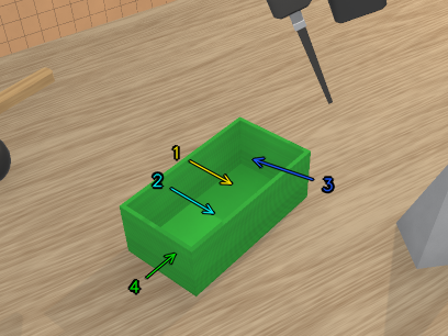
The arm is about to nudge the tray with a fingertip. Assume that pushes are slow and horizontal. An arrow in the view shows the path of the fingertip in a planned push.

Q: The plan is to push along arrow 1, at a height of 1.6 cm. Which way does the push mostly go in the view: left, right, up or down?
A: right

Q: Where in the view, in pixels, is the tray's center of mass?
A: (219, 206)

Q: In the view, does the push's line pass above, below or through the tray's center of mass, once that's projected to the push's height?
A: Above it

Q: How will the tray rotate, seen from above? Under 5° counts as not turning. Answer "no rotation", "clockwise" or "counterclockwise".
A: clockwise
